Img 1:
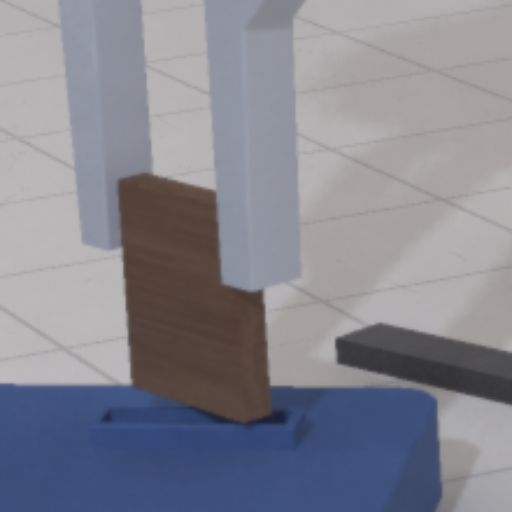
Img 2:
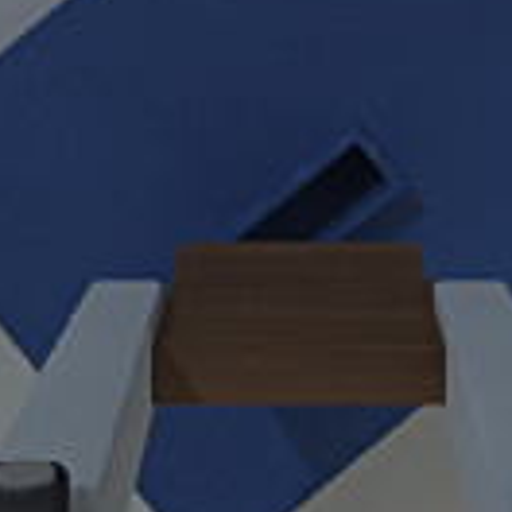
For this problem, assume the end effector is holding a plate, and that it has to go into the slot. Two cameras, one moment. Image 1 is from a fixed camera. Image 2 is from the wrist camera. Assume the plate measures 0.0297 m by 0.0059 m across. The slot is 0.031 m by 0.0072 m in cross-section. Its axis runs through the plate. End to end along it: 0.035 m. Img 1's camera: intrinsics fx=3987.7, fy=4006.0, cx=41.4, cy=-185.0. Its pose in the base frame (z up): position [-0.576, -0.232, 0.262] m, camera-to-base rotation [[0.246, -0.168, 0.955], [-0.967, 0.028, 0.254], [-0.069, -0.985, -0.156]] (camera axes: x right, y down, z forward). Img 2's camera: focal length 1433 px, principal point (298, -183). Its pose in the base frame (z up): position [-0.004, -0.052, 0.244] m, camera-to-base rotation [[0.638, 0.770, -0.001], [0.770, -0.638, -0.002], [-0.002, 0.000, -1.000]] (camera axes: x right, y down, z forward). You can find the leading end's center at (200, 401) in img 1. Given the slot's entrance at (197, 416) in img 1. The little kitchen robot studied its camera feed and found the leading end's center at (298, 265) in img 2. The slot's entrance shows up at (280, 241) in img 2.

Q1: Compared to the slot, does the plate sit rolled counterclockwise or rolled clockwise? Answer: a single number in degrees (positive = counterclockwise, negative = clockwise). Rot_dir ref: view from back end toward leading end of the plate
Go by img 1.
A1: -39.6

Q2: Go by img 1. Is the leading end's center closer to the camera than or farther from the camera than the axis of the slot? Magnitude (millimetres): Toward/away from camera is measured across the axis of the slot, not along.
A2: farther, 3.5 mm

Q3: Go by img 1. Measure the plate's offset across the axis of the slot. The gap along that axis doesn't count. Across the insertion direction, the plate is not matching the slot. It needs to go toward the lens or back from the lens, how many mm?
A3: Toward the lens, 3.5 mm.
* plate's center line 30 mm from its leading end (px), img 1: (188, 222)
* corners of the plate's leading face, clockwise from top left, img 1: (131, 387), (159, 379), (271, 415), (243, 423)
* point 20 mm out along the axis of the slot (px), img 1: (189, 297)
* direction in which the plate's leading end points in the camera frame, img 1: [0.07, 0.99, 0.15]
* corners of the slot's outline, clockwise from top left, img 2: (167, 297), (356, 141), (392, 184), (204, 340)
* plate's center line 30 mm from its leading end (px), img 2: (298, 355)
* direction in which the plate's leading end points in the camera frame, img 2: [0.00, 0.00, 1.00]
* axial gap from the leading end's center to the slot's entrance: 1.4 mm
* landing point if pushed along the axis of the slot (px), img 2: (298, 262)
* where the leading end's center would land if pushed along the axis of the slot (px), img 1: (201, 409)

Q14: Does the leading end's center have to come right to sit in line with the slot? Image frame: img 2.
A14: no

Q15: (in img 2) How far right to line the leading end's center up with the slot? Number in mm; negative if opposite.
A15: -2.4

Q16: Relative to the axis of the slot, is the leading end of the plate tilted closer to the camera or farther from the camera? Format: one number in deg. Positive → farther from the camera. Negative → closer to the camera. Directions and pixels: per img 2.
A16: 0.0

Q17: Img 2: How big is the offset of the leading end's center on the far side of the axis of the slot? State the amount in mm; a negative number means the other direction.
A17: 2.6

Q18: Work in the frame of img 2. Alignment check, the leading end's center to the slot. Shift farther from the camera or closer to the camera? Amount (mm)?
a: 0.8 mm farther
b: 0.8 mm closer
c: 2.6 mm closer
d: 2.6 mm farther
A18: c
